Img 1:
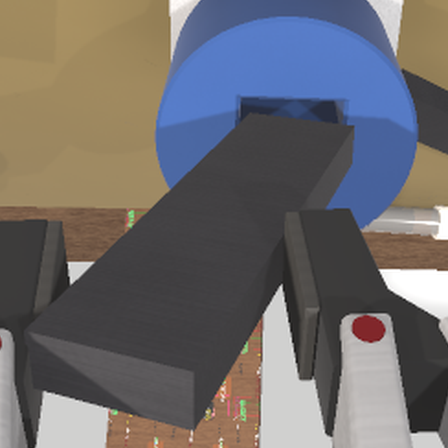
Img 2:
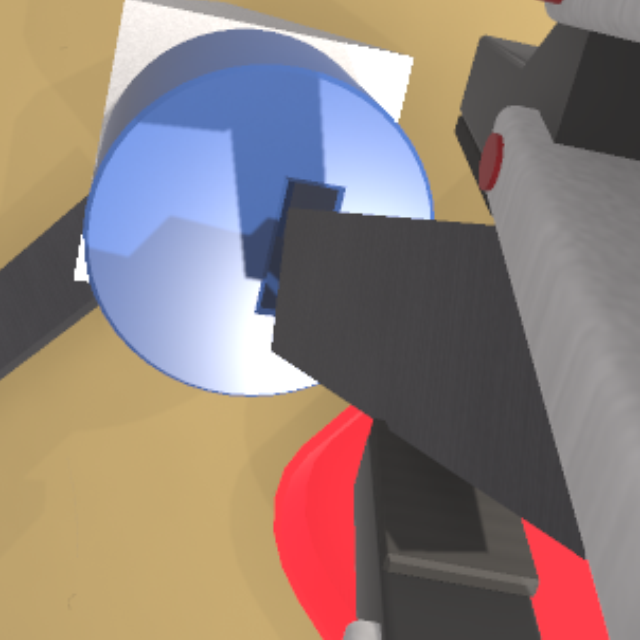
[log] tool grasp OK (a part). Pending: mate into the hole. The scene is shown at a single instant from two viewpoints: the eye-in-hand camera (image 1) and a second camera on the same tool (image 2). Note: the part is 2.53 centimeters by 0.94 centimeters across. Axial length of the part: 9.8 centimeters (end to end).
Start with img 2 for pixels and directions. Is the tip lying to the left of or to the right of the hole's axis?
Left
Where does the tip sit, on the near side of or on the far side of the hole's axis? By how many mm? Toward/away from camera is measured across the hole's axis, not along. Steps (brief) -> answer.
Img 2: tip at (304, 281), hole at (299, 250)
Img 1: tip at (300, 138), hole at (291, 119)
Let g be the gap along the axis, d the offset away from img 2's camera, and s the offset to the right in img 2
s ≈ -1.0 mm
In img 2 it looks 5.4 mm out along the axis: 0.38 g + 0.92 d + 0.01 s = 5.4
In img 1 it looks 4.6 mm out along the axis: 0.42 g - 0.38 d - 0.82 s = 4.6
Solving: g = 10.4 mm, d = 1.6 mm
Answer: 1.6 mm to the far side
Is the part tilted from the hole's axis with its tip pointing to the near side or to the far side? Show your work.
Tip at (304, 281)
50 mm back along its center line: (415, 319)
If it were straight, that would be at (360, 433)
The difference has a component of 75.5 px to the near side
At about 6.94 px/mm, that's 75.5 / 6.94 = 10.9 mm
Its back end leans asin(10.9 / 50) = 13° that way, so its tip points to the far side
Answer: Far side
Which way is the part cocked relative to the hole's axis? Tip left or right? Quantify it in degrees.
14 deg left
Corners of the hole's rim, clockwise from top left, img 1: (240, 99), (345, 102), (341, 138), (239, 134)
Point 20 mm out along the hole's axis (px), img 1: (293, 156)
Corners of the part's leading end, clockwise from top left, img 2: (288, 207), (338, 213), (321, 355), (270, 351)
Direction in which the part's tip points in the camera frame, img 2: [-0.29, 0.05, 0.96]
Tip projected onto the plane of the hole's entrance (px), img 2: (297, 260)
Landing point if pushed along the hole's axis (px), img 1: (298, 119)
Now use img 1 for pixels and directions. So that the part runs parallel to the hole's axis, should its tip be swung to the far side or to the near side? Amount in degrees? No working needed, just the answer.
8 deg to the near side
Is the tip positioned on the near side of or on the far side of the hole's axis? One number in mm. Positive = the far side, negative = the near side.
0.3
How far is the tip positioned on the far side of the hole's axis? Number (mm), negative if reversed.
0.3
